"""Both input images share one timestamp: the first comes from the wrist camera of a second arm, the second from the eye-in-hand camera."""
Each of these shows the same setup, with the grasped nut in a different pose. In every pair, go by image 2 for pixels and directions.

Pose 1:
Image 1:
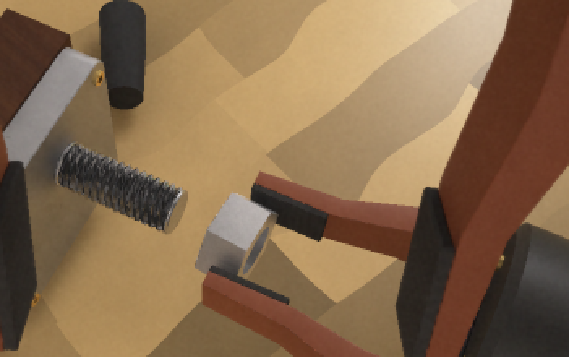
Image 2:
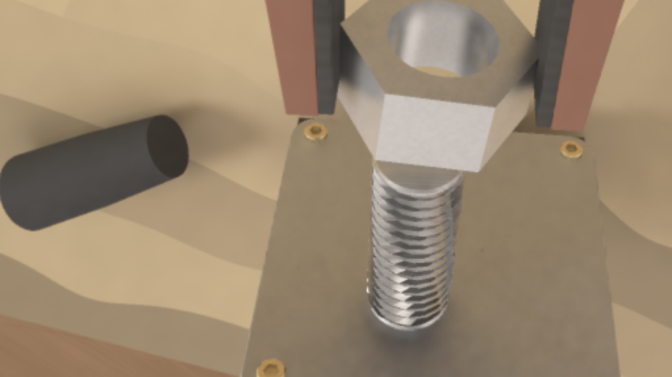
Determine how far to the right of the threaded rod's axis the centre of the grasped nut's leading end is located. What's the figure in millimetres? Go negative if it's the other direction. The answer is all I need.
1.0
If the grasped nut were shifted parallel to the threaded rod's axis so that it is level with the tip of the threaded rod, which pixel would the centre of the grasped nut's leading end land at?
[425, 165]

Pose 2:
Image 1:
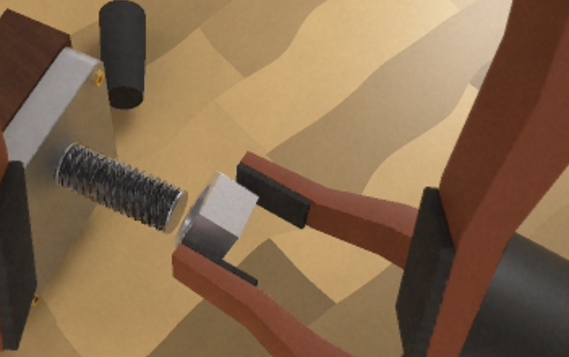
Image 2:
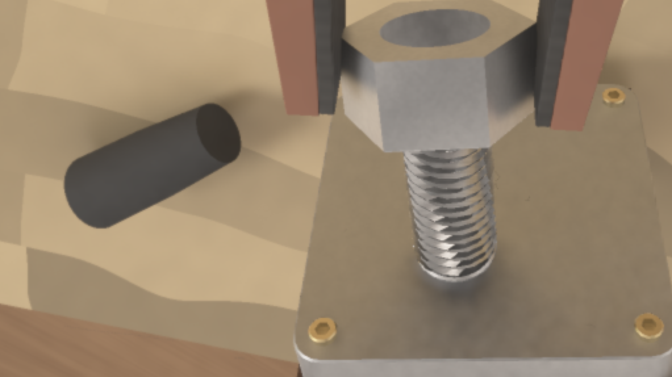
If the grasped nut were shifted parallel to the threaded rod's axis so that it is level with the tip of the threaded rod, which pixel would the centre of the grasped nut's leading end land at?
[444, 141]

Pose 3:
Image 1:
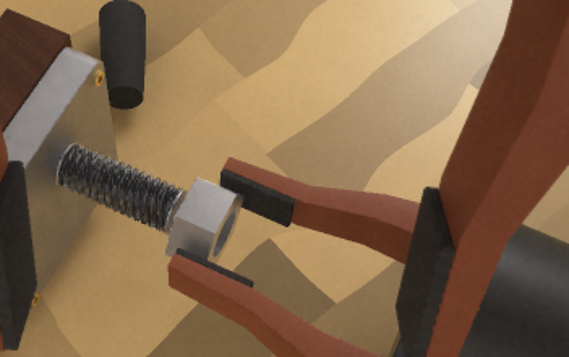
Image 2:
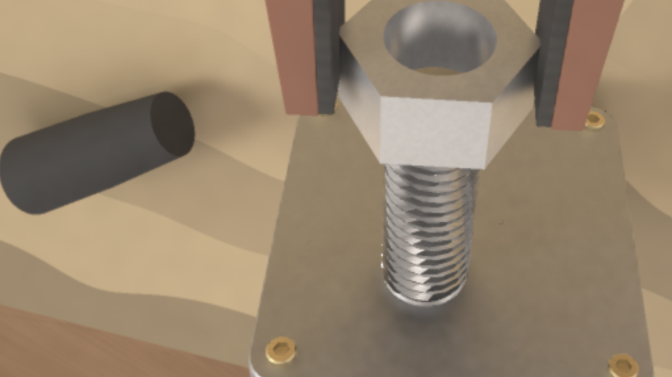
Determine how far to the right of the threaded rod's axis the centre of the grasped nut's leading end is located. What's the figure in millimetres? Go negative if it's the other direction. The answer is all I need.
0.0
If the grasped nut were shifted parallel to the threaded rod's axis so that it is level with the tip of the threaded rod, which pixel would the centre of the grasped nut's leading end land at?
[435, 116]

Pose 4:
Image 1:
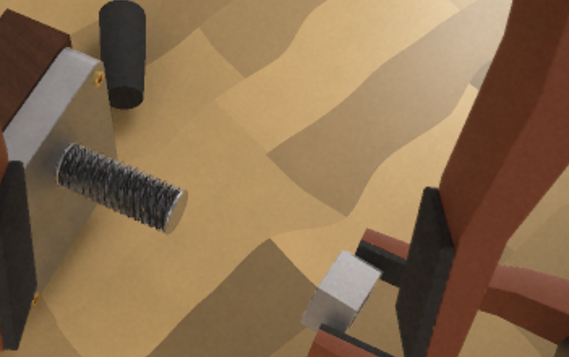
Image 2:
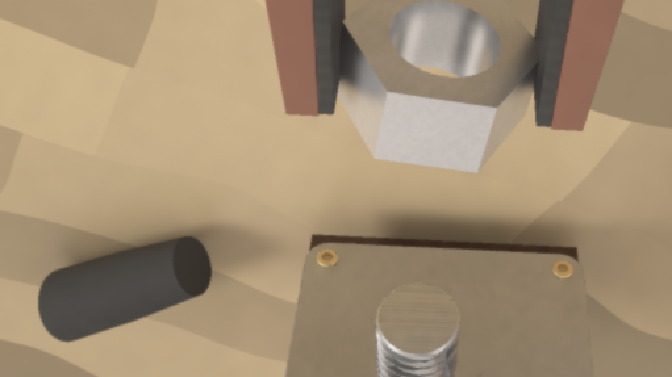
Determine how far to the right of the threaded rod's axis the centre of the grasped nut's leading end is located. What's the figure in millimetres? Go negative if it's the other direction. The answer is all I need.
0.2
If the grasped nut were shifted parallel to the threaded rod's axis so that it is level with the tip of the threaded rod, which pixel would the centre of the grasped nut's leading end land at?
[420, 294]

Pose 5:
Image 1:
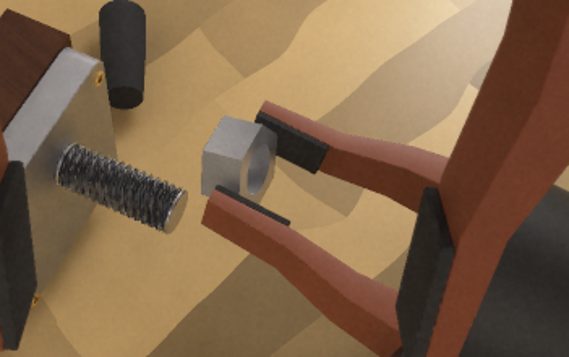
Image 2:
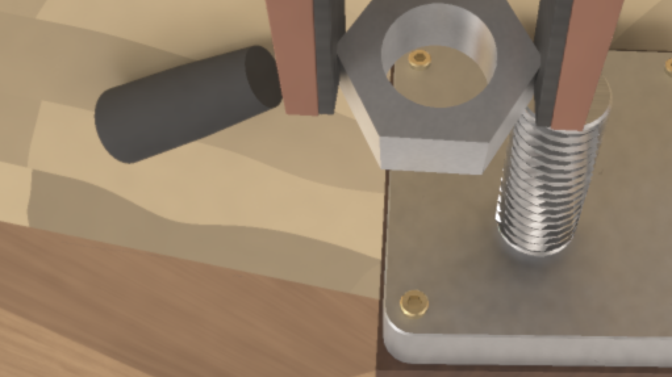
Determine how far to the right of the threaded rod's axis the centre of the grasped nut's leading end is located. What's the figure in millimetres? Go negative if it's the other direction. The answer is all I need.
-20.1
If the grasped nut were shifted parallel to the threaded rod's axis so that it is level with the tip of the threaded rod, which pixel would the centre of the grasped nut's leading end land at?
[434, 111]
